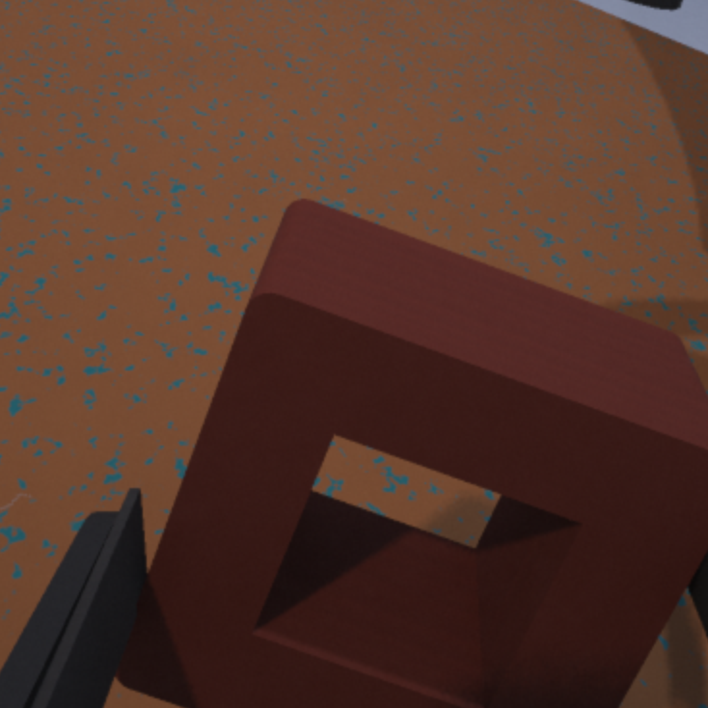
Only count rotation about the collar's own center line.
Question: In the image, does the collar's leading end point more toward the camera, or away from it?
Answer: away

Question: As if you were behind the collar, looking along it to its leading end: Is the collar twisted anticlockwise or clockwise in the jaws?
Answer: clockwise

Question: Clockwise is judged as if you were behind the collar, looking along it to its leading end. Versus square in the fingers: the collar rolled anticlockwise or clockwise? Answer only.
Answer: clockwise

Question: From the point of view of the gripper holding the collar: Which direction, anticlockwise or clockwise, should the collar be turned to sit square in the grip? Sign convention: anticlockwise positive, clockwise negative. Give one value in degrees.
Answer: 21

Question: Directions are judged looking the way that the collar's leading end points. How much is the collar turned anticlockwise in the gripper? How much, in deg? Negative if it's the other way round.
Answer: -21
